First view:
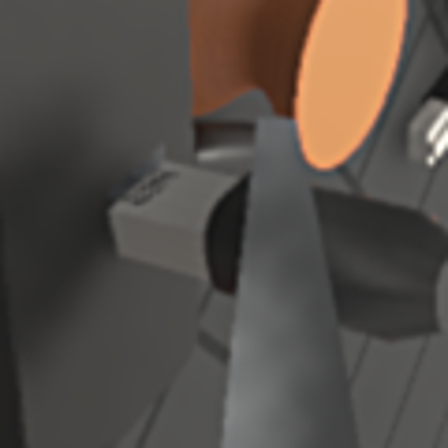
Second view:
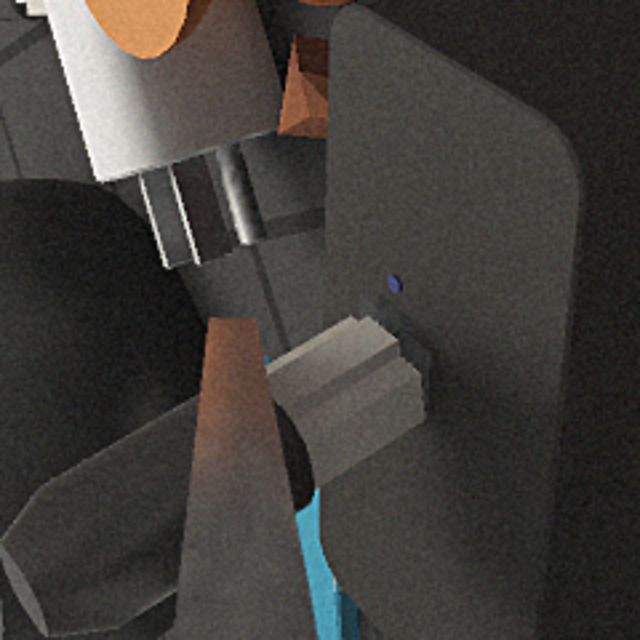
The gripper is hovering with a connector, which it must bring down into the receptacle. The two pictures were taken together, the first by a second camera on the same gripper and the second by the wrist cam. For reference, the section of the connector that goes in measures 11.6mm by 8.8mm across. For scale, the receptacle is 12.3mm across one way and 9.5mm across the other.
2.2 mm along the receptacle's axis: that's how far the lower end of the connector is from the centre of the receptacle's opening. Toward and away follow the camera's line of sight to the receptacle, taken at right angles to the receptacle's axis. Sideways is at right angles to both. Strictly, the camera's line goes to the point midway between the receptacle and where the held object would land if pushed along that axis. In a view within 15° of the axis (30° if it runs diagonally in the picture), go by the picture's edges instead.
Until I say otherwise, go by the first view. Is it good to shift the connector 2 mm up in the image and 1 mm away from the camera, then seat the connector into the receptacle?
No. Tilt the connector's back end 6° down in the image and 8° away from the camera, pivoting on its tip. Then make that move, and push it straight in.
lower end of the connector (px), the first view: (141, 206)
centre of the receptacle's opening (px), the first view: (137, 190)
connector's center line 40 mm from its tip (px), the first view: (420, 278)
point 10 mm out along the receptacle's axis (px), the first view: (201, 215)
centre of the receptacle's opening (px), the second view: (393, 349)
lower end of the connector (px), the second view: (389, 365)
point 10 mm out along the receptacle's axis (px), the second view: (317, 381)
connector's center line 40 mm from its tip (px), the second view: (62, 566)
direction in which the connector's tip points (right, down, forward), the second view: [0.83, -0.38, 0.41]
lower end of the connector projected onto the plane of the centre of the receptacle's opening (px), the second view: (405, 358)
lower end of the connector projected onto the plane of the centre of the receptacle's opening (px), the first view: (127, 201)

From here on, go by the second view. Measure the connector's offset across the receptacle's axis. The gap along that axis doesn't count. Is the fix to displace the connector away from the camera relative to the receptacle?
Yes
